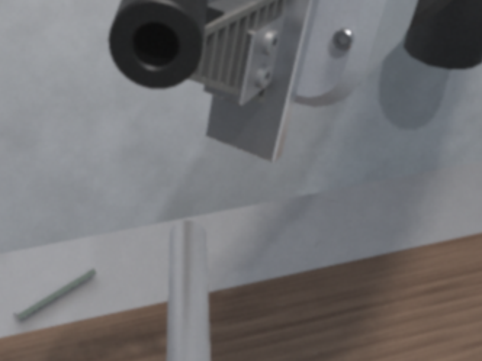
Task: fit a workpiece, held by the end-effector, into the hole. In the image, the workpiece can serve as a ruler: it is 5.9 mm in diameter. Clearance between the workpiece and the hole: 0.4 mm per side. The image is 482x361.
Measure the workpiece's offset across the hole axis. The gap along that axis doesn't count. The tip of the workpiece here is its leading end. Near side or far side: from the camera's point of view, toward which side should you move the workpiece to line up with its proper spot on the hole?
Near side
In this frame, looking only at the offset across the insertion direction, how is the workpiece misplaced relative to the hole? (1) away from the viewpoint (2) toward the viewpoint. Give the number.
1
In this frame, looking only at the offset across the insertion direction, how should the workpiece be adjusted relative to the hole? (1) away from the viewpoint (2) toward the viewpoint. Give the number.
2
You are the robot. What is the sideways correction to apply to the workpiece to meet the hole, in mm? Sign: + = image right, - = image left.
-9.2 mm
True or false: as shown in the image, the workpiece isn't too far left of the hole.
True
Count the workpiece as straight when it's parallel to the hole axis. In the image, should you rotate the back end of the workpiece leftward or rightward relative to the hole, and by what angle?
Leftward, 4°
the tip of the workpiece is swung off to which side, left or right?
left
